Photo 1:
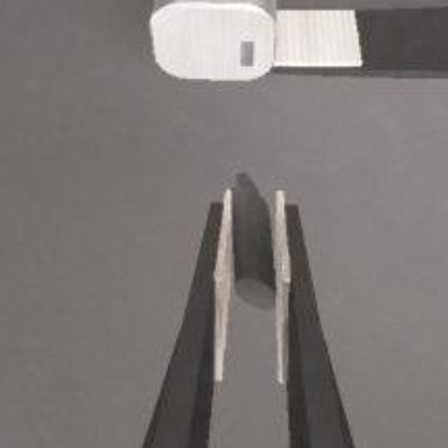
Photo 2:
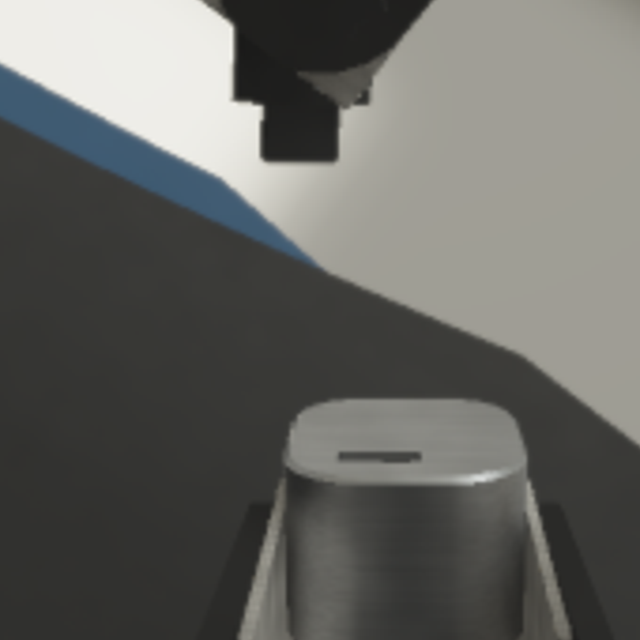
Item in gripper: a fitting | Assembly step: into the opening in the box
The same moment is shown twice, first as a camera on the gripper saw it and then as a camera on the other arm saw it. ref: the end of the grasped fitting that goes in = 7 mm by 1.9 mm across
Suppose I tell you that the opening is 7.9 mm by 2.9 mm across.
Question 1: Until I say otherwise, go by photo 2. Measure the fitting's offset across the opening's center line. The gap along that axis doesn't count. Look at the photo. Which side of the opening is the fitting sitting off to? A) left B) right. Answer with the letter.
A
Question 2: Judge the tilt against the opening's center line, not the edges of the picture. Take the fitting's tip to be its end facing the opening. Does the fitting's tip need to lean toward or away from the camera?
It needs to lean toward the camera.
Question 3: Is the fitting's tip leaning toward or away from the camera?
It's leaning away from the camera.
